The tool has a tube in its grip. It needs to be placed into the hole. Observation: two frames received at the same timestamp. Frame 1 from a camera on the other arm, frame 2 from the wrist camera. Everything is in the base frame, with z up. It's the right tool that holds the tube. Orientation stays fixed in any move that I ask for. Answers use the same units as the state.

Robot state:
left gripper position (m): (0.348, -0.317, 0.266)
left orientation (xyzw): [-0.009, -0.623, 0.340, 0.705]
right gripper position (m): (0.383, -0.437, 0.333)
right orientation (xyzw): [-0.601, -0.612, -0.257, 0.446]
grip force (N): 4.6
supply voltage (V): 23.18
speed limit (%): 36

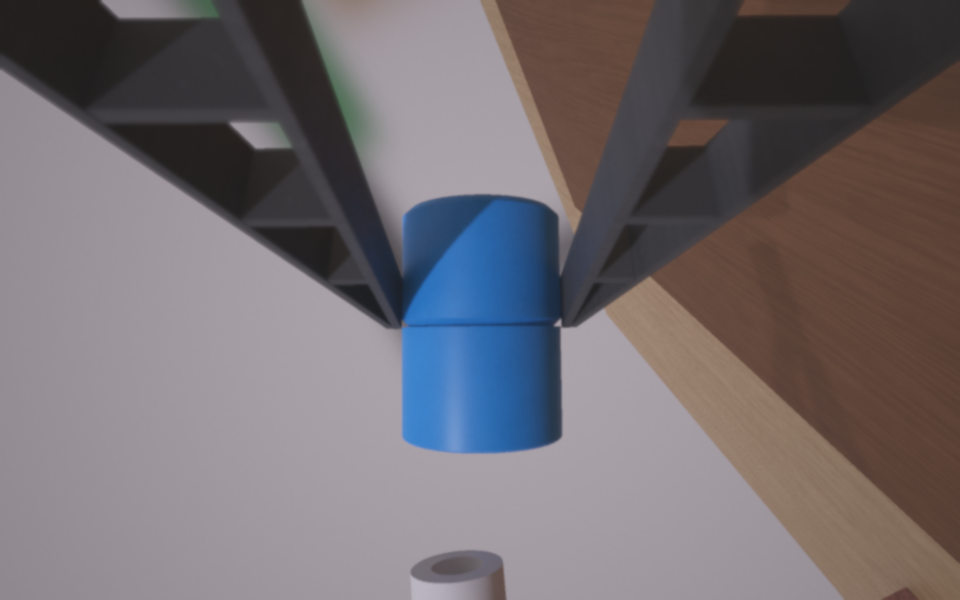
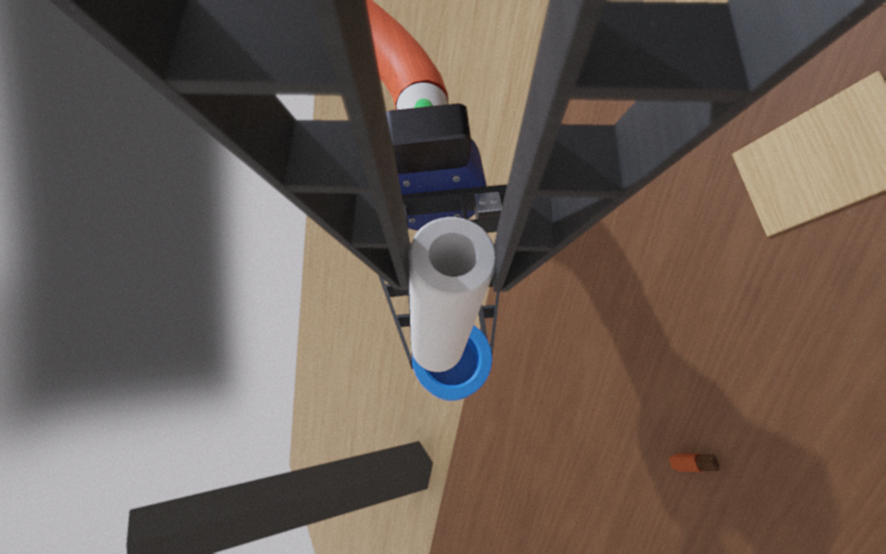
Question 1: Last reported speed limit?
36%
